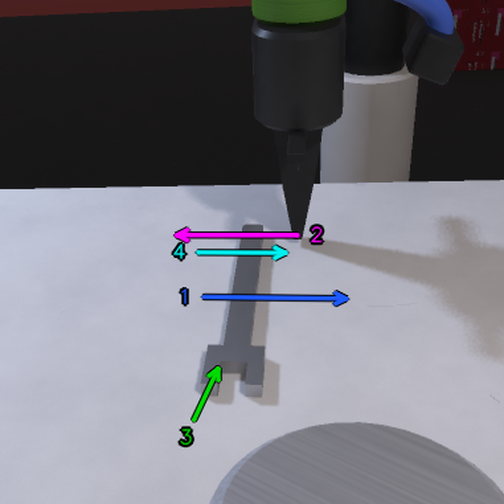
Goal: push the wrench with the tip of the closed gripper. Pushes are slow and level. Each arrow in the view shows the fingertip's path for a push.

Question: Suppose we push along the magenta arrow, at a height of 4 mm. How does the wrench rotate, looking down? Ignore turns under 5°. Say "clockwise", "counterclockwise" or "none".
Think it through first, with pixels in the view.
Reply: The push goes from (297, 235) to (176, 235).
In the view, it goes mostly left.
The center of mass is at (243, 305).
The push's line passes above the center of mass.
Pushing left, above the center of mass, turns it counterclockwise.
Answer: counterclockwise
